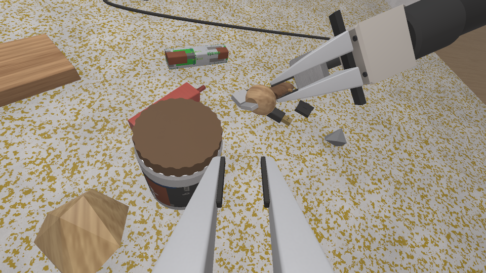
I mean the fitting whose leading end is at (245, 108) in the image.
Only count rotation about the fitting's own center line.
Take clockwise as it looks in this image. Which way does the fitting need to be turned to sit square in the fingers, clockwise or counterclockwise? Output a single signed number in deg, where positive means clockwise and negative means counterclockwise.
-18.0

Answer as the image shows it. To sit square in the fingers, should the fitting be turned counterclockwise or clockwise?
Counterclockwise

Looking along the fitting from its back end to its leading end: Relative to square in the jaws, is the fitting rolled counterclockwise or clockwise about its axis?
Counterclockwise

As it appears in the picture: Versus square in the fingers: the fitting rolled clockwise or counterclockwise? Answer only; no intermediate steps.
Clockwise
